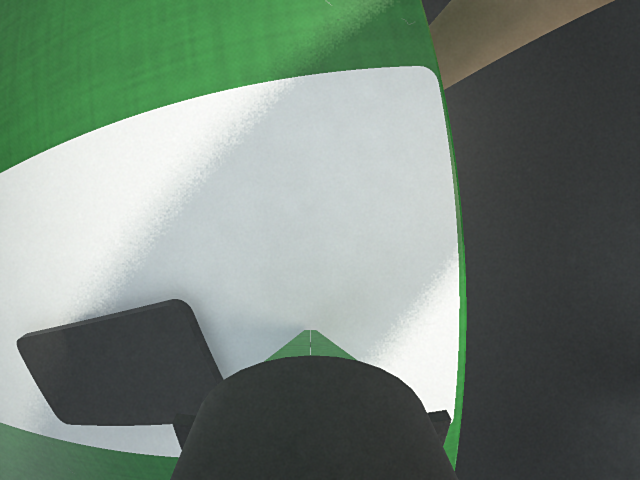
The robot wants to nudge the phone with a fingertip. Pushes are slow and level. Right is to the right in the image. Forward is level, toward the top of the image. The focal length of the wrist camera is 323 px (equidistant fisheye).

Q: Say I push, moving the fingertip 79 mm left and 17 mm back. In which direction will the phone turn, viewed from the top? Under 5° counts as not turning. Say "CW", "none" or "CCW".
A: none

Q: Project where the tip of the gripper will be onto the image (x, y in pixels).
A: [163, 364]

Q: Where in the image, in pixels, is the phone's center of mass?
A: [106, 376]

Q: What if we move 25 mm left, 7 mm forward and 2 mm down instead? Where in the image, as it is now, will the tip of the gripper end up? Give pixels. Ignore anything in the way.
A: [257, 326]

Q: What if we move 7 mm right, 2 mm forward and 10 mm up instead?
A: [325, 349]
